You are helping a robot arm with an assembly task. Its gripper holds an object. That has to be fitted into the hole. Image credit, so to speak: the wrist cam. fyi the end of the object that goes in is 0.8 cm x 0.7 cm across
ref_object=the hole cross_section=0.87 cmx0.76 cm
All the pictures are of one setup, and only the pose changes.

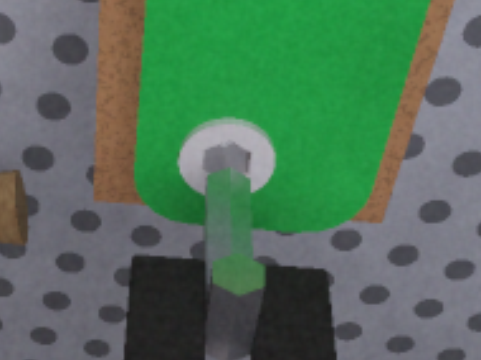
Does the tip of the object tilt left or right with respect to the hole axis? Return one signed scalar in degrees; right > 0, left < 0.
0.0
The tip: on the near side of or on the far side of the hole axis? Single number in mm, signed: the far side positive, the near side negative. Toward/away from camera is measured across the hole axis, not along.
0.0

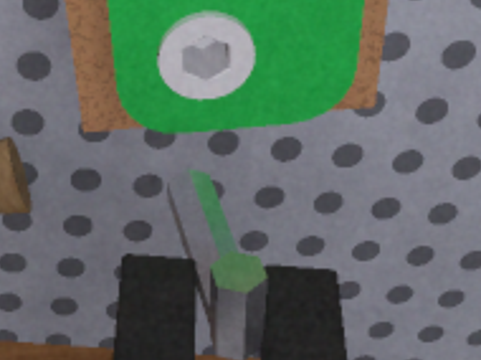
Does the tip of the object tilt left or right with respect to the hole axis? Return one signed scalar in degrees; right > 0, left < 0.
-8.4
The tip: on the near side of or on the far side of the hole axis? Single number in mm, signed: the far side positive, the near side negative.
11.9
